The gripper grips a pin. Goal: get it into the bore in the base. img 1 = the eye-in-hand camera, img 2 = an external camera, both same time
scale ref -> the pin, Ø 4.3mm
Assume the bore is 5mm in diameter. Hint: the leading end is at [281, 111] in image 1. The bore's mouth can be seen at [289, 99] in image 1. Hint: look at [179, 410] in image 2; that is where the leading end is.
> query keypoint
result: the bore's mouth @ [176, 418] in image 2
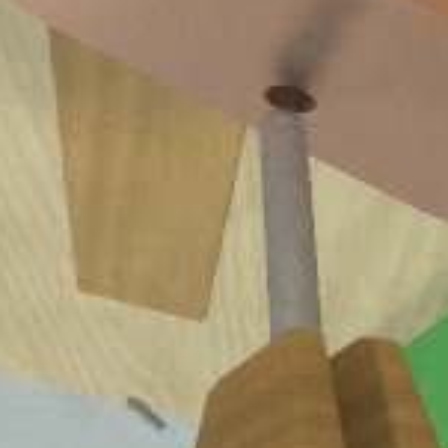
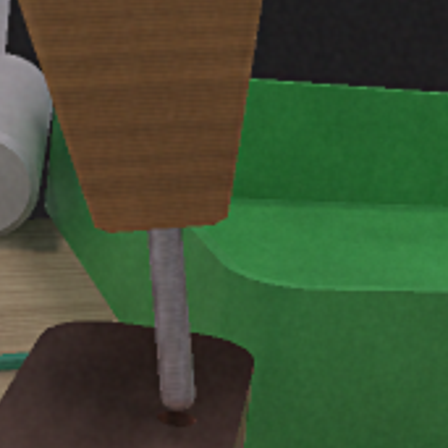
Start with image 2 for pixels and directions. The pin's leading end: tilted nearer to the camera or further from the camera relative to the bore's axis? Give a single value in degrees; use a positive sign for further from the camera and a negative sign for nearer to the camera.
-11.3

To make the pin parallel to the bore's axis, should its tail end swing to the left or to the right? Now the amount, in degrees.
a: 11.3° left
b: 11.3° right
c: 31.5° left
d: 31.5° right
b

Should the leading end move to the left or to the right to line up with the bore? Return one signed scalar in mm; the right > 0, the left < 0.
0
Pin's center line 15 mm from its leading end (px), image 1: [291, 263]
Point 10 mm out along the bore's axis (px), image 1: [266, 199]
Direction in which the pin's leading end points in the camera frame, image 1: [0.00, -0.83, 0.56]
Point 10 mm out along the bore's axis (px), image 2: [185, 345]
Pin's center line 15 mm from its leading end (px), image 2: [169, 294]
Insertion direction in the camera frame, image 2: [-0.16, 0.95, 0.28]
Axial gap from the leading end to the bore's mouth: 1 mm
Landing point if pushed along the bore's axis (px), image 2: [178, 420]
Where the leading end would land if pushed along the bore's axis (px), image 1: [284, 98]
